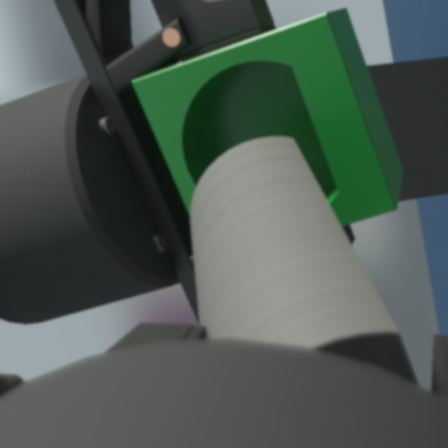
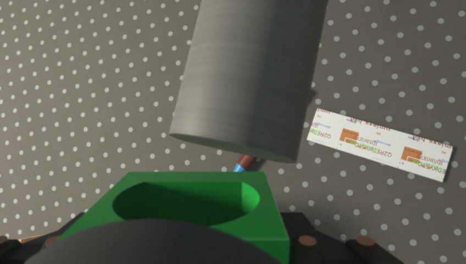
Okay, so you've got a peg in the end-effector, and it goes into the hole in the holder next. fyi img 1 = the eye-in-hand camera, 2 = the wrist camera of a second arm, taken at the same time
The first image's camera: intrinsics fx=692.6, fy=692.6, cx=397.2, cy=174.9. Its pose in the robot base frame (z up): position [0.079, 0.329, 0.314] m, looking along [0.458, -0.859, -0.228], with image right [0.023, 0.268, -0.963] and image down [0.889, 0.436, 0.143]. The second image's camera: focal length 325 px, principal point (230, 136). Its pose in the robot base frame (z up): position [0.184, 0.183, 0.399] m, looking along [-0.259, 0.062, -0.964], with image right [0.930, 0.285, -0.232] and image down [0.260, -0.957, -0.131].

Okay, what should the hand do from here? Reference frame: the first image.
Swing the peg's back end 20° left and 6° up in the image, pivoting on its tip. Shift the peg 4.5 mm left and 12.5 mm up in the image. Then guide it straight in.
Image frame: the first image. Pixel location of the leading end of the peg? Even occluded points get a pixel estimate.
(273, 212)
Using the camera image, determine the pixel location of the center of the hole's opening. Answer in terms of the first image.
(266, 146)
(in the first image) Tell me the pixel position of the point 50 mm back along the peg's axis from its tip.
(315, 330)
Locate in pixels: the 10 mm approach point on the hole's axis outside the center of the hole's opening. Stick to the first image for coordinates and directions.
(256, 156)
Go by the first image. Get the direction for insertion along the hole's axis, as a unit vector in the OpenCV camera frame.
[0.05, -0.26, 0.96]
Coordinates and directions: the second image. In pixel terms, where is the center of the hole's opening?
(187, 196)
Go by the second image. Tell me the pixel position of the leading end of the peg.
(232, 149)
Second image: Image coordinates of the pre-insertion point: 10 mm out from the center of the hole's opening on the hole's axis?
(187, 163)
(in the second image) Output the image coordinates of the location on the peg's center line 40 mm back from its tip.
(260, 22)
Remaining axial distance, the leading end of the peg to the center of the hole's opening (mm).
14.3 mm
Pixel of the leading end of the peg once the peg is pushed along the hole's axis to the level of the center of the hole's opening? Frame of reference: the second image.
(232, 195)
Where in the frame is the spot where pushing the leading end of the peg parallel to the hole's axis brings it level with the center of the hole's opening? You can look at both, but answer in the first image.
(286, 194)
